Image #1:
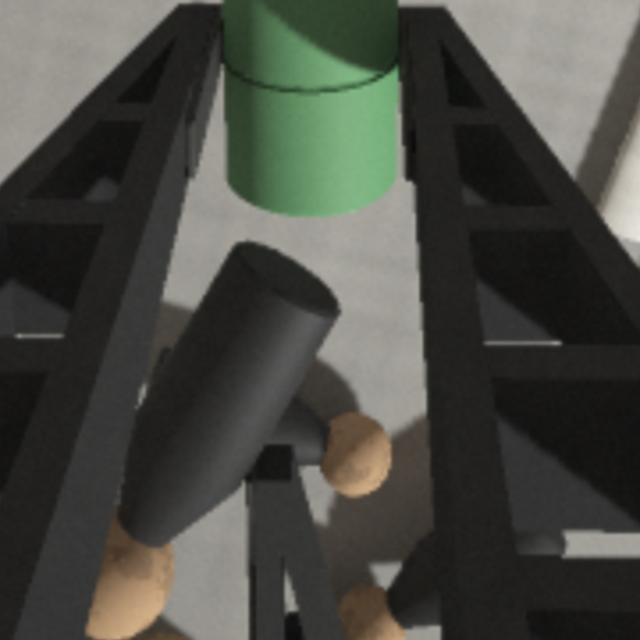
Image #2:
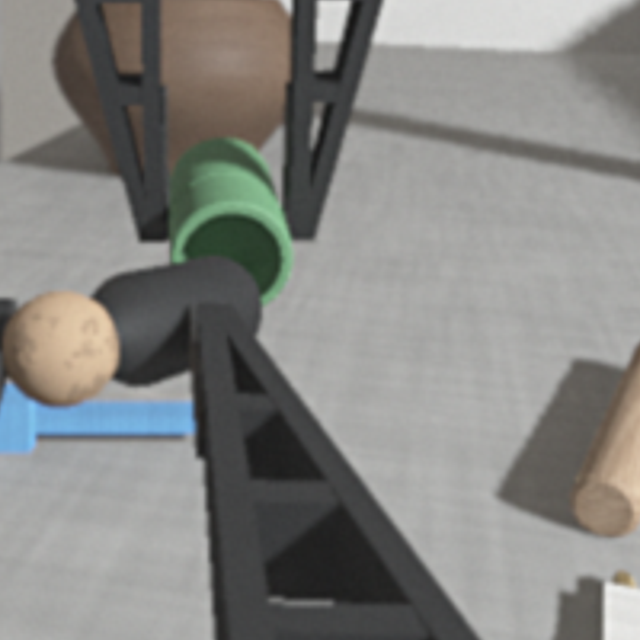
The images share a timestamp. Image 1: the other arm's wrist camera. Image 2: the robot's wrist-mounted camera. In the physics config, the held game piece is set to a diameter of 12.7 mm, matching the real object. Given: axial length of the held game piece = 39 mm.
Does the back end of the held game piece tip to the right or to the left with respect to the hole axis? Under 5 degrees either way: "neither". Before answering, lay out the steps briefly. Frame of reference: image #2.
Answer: Leading end at (218, 306)
30 mm back along its center line: (79, 343)
If it were straight, that would be at (231, 435)
The difference has a component of 140.9 px to the left
At about 9.99 px/mm, that's 140.9 / 9.99 = 14.1 mm
Its back end leans asin(14.1 / 30) = 28° that way, so its leading end points to the right
So: Left

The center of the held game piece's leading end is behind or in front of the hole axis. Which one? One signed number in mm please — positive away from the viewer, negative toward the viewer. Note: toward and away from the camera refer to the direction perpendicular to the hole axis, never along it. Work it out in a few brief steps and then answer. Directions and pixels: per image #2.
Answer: Image #2: leading end at (218, 306), hole at (231, 260)
Image #1: leading end at (289, 274), hole at (311, 174)
Let g be the gap along the axis, d the offset away from image #2's camera, and s the offset to the right in image #2
s ≈ -2.4 mm
In image #2 it looks 5.4 mm out along the axis: 0.38 g + 0.92 d + 0.02 s = 5.4
In image #1 it looks 9.7 mm out along the axis: 0.88 g - 0.47 d + 0.08 s = 9.7
Solving: g = 11.8 mm, d = 1.0 mm
So: 1.0

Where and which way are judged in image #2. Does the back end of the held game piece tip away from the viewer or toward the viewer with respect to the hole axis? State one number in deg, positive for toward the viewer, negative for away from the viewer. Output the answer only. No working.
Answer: 20
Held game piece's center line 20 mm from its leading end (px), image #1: (186, 451)
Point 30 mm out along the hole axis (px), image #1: (311, 440)
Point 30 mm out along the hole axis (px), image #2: (246, 366)
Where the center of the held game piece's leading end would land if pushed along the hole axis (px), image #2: (214, 269)
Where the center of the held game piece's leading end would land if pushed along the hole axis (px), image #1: (288, 167)

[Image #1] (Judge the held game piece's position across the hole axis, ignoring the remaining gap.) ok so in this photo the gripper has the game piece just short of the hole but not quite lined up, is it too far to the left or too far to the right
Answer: too far to the left

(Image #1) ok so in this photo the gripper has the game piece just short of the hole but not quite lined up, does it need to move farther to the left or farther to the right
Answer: farther to the right

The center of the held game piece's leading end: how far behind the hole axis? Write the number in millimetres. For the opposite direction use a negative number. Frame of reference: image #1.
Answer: 1.4

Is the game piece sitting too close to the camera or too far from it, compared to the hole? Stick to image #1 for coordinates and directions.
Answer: Too far
